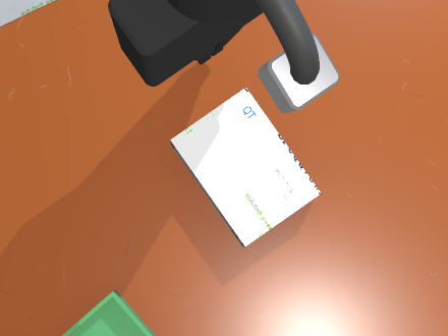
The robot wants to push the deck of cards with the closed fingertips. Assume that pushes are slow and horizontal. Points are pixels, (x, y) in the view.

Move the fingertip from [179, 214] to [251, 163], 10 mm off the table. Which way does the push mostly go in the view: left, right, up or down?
right

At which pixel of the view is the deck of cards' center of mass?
[244, 168]

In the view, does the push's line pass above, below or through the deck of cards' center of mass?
Through it

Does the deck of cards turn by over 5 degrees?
No.
